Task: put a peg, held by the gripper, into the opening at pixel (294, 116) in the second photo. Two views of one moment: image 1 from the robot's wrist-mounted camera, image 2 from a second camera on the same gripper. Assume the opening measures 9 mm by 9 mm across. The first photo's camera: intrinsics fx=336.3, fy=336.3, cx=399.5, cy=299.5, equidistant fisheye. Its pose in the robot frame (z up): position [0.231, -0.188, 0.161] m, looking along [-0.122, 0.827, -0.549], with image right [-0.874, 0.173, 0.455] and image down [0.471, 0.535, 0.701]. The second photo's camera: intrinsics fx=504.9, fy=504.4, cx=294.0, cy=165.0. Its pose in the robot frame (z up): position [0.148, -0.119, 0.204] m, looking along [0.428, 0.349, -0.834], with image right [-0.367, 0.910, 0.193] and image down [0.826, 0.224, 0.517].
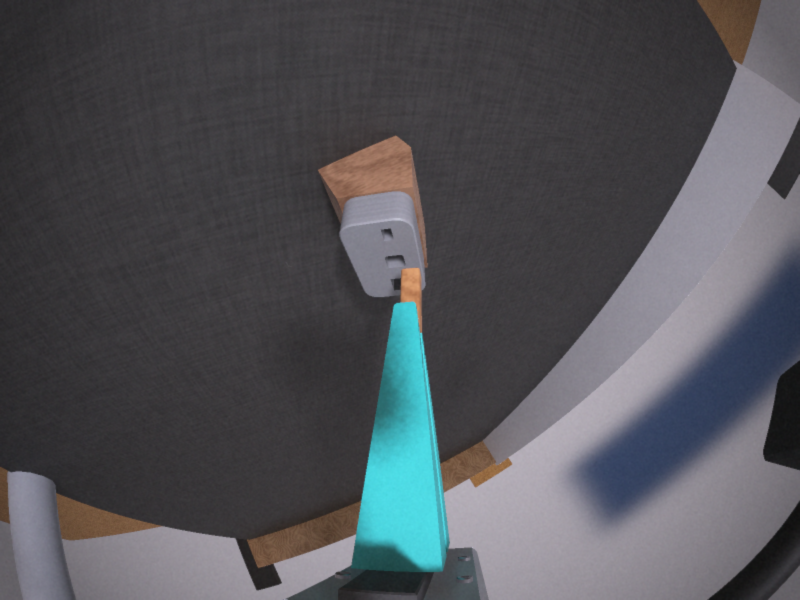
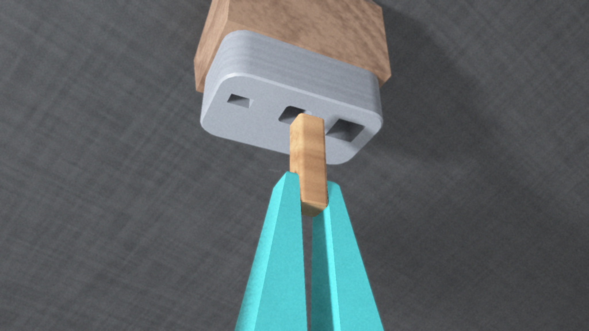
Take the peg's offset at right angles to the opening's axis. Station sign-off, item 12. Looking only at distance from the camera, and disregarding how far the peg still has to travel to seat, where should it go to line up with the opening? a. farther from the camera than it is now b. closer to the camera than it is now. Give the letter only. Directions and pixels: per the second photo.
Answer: a
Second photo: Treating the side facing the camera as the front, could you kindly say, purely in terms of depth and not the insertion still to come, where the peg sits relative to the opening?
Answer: In front of it
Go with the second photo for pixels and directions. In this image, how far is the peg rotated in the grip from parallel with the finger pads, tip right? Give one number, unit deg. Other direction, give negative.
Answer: -1
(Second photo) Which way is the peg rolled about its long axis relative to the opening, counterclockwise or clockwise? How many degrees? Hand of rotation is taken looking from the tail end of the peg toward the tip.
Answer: 0°
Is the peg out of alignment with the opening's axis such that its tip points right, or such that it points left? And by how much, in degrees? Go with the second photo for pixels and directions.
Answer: 0°
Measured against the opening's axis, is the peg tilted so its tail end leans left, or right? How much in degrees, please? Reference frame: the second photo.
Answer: 0°
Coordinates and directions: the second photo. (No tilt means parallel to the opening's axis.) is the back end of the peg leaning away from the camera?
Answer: yes
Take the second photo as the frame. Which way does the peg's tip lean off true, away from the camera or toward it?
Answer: Toward
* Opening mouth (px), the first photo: (395, 261)
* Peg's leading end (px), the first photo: (411, 273)
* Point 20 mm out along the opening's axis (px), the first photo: (395, 296)
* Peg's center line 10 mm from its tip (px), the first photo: (411, 291)
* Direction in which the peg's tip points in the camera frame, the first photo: [0.03, -0.85, 0.53]
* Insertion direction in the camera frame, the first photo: [0.00, -0.84, 0.54]
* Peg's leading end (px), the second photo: (306, 122)
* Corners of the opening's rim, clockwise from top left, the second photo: (287, 104), (313, 112), (301, 127), (276, 120)
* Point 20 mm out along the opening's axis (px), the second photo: (295, 168)
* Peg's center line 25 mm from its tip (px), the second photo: (308, 195)
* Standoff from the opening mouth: 7.5 mm
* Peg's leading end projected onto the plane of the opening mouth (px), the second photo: (306, 103)
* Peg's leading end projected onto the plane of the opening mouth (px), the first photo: (411, 260)
